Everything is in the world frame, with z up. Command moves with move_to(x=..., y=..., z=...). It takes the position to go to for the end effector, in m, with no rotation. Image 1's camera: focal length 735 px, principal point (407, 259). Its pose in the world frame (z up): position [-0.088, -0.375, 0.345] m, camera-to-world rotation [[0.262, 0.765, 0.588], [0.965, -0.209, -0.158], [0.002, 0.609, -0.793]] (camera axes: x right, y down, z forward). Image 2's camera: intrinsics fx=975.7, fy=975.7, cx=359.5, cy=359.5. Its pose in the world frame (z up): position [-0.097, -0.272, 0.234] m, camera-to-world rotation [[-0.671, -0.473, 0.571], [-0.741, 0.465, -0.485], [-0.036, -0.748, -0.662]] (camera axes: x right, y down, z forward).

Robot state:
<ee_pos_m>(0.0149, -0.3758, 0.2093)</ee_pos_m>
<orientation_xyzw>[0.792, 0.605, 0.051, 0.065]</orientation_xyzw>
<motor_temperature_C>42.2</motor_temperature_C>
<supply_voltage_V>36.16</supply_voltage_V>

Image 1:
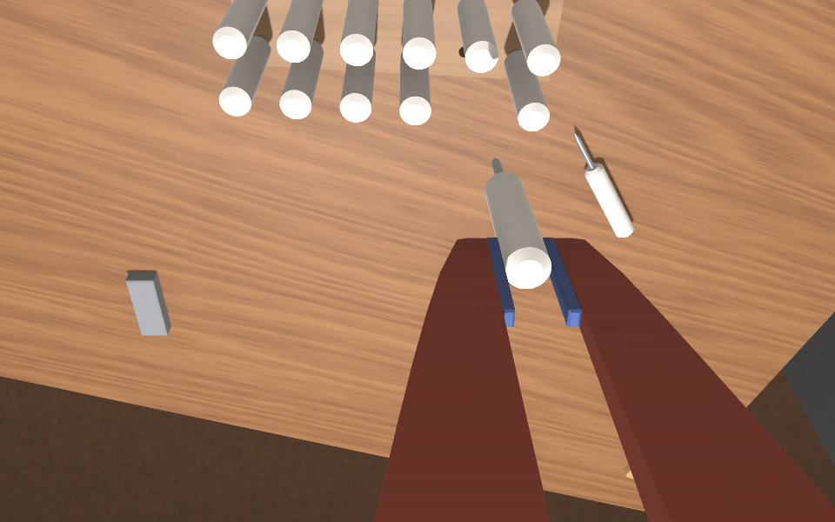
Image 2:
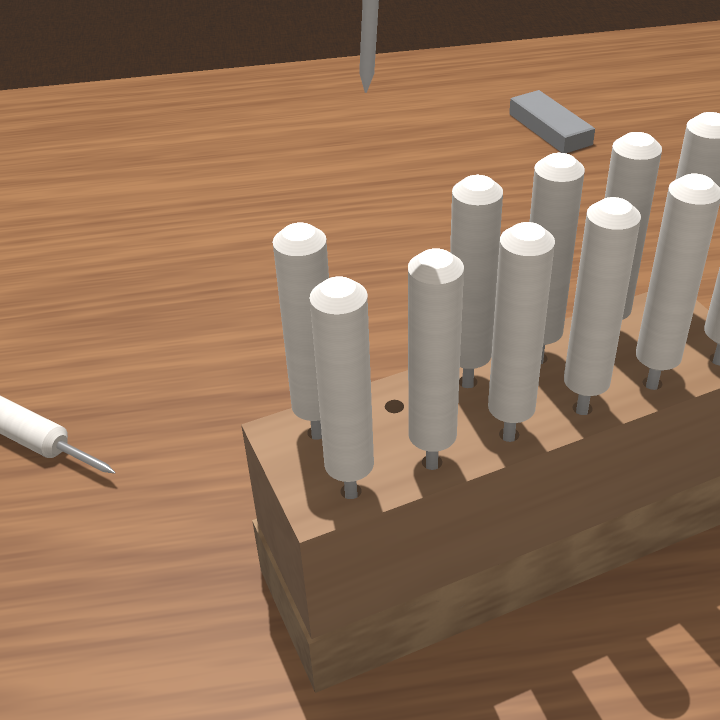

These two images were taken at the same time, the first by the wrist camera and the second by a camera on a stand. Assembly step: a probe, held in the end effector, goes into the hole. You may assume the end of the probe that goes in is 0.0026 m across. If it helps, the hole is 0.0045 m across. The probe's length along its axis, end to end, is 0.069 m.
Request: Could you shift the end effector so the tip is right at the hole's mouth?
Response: move_to(x=0.0127, y=-0.3793, z=0.1312)
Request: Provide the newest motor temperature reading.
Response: 42.2 C
